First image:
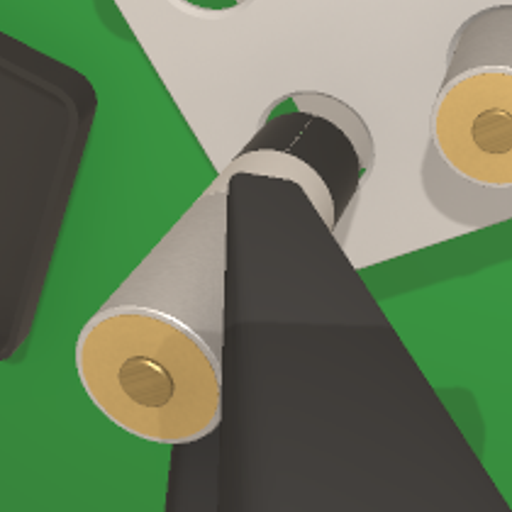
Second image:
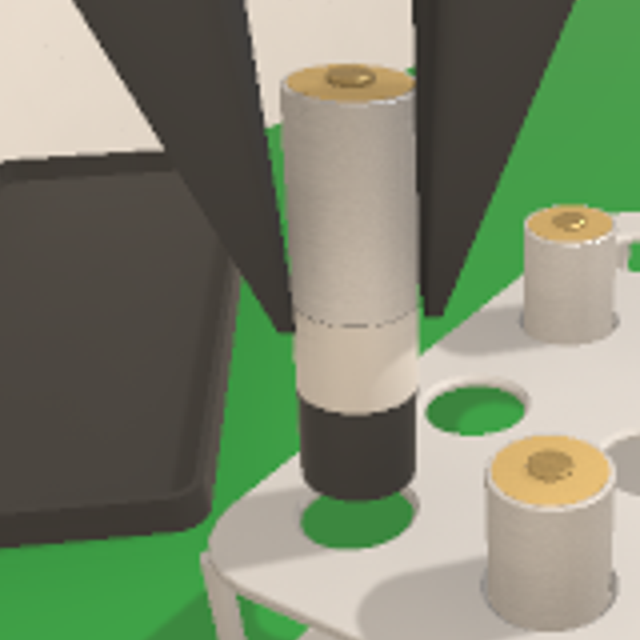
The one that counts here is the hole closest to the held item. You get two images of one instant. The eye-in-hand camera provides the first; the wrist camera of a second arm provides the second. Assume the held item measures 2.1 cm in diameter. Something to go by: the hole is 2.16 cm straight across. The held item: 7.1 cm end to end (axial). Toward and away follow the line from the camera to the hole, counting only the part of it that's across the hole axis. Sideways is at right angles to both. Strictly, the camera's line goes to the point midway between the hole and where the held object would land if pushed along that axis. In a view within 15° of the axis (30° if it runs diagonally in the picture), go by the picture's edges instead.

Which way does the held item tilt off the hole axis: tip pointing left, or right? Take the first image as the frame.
Right
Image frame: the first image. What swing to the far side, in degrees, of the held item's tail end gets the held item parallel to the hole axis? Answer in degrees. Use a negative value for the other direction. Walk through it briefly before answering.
If it were straight, the held item would be seen about 33° from end-on
It's seen about 28° from end-on
Its tail end leans 33 - 28 = 5° to the near side, so its tip points to the far side
Answer: +5
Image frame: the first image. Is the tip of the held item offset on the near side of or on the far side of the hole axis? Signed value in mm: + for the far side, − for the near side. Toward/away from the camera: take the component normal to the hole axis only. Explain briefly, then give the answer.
The first image: tip at x=304, y=165, hole at x=314, y=148
The second image: tip at x=359, y=470, hole at x=356, y=509
Let g be the gap along the axis, d the offset away from the first image's camera, and s the offset to the right in the first image
s ≈ 0.1 mm
In the first image it looks 3.6 mm out along the axis: 0.52 g + 0.85 d = 3.6
In the second image it looks 7.1 mm out along the axis: 0.79 g + 0.09 d - 0.61 s = 7.1
Solving: g = 9.2 mm, d = -1.4 mm
Answer: -1.4
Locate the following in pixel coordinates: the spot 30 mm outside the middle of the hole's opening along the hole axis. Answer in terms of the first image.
x=265, y=228
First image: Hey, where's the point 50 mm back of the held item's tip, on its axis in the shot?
x=205, y=301
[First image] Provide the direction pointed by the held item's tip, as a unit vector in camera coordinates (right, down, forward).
[0.33, -0.35, 0.88]
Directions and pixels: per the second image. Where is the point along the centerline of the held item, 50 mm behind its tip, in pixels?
x=353, y=209
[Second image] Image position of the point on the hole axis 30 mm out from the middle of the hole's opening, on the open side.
x=339, y=372
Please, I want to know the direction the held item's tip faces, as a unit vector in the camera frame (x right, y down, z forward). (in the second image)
[-0.04, 0.82, 0.57]
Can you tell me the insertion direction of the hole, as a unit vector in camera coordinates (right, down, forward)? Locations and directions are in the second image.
[0.03, 0.80, 0.60]
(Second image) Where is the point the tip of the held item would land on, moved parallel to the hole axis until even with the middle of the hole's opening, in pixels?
x=363, y=509
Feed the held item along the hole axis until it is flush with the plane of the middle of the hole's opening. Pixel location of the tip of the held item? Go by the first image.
x=317, y=143
